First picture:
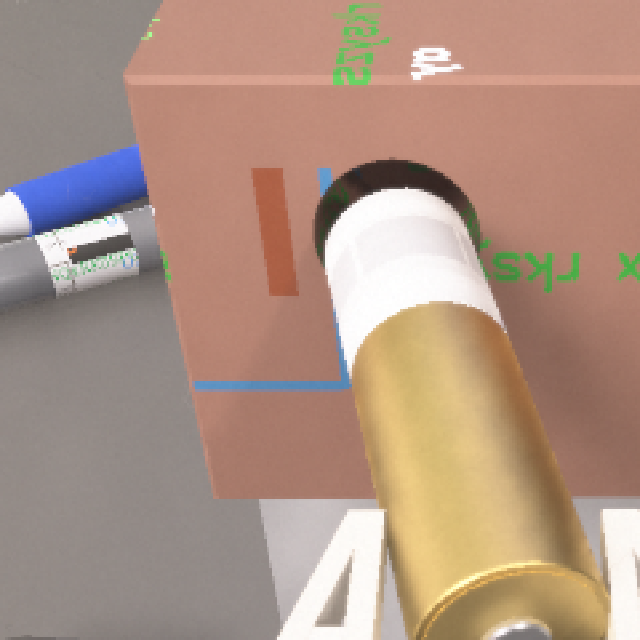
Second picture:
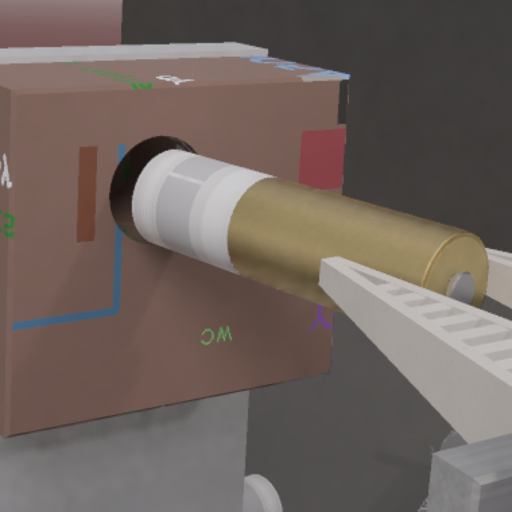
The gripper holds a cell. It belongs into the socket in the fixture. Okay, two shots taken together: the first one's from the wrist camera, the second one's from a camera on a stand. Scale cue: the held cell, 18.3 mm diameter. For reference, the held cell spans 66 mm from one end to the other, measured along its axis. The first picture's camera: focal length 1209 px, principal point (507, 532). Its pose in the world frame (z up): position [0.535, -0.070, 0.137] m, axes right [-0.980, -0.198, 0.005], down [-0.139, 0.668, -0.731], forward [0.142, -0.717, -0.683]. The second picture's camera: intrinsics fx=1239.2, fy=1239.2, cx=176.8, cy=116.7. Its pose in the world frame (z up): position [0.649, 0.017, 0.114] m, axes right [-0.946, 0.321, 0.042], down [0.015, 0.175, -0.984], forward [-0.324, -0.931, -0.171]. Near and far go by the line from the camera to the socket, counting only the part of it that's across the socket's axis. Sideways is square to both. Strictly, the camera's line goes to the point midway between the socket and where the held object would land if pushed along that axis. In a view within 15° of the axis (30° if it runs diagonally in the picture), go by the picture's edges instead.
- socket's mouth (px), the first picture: (397, 238)
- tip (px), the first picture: (397, 254)
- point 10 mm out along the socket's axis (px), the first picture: (392, 279)
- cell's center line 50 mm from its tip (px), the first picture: (479, 524)
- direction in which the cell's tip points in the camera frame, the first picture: [-0.22, -0.68, 0.70]
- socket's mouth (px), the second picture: (158, 190)
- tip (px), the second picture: (167, 196)
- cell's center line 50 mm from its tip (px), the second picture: (377, 264)
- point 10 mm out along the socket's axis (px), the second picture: (185, 202)
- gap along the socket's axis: 3.0 mm
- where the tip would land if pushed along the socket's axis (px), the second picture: (159, 193)
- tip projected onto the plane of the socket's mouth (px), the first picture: (399, 242)

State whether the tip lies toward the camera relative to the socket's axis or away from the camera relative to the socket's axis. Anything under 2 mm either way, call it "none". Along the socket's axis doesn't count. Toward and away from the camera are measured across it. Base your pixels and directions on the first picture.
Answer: none

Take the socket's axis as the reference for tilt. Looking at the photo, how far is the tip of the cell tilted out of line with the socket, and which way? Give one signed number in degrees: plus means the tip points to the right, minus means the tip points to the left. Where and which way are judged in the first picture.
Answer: -12°

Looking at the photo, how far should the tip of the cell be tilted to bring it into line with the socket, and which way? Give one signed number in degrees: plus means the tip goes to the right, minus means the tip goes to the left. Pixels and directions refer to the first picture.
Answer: 12°

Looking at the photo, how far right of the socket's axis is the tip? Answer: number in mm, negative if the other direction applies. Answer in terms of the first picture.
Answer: +0.3
